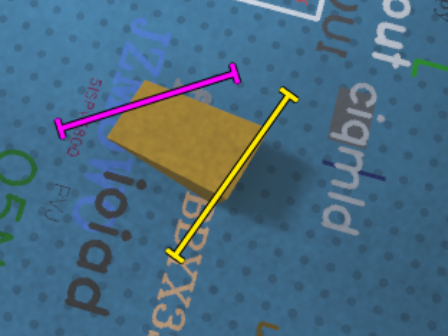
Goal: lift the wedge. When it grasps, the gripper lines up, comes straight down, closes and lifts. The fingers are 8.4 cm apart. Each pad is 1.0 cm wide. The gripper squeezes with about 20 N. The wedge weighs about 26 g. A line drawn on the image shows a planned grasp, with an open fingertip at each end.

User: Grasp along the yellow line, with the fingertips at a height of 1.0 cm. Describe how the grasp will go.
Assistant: It's held firmly, and lifts cleanly.
